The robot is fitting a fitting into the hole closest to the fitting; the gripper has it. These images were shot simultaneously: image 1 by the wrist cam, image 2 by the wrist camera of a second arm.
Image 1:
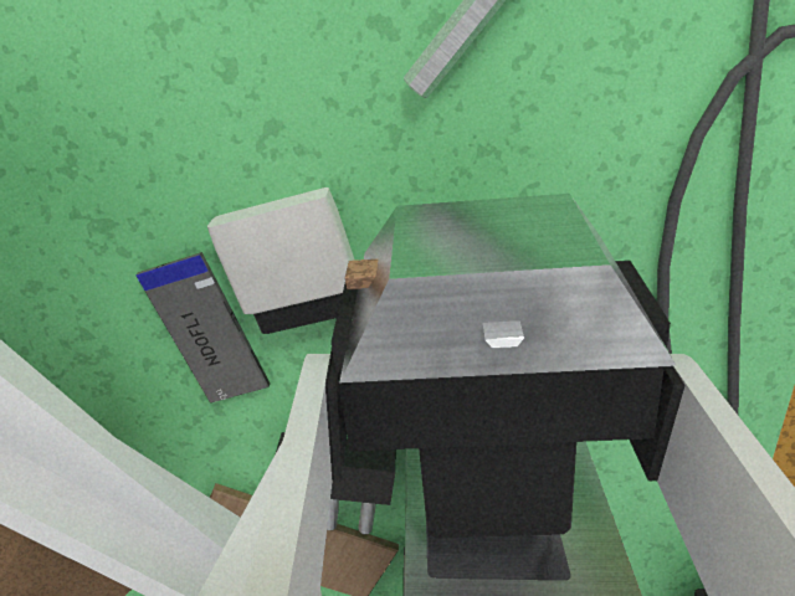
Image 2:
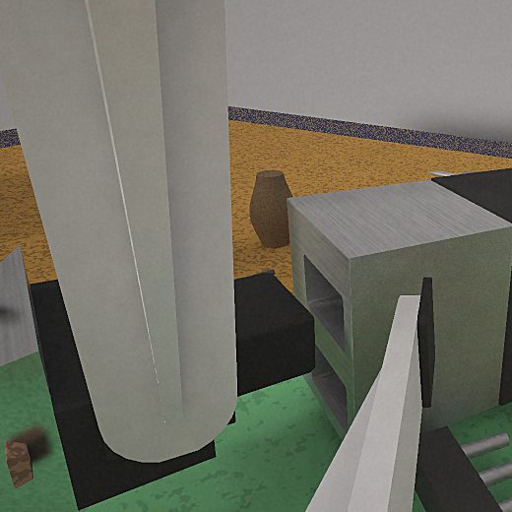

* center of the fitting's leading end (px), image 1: [495, 506]
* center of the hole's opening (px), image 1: [495, 546]
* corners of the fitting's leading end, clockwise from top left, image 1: [430, 482], [554, 477], [568, 534], [431, 538]
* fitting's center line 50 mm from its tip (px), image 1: [491, 325]
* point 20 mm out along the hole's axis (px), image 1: [501, 482]
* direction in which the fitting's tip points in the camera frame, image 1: [0.09, 0.87, 0.49]
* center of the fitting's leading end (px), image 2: [292, 318]
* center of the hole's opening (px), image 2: [323, 301]
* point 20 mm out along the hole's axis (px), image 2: [252, 317]
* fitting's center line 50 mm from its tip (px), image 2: [83, 374]
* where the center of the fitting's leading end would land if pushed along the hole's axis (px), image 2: [324, 311]
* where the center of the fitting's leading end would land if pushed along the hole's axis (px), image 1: [492, 535]
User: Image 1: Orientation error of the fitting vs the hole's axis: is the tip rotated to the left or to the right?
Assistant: right
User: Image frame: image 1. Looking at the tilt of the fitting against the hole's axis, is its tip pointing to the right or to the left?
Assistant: right
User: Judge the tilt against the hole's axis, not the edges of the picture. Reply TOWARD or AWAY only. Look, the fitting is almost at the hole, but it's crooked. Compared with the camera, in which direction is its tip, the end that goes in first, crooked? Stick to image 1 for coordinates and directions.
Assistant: AWAY
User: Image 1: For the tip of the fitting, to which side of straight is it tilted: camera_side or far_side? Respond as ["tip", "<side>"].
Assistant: ["tip", "far_side"]
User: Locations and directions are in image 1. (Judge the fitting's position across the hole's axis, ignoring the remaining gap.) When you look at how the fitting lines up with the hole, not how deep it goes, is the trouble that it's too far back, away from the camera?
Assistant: Yes
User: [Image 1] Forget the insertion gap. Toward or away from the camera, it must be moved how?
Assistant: Toward the camera
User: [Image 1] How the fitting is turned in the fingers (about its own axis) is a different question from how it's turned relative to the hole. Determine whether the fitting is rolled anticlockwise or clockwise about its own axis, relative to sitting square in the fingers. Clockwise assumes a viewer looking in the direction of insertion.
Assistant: clockwise
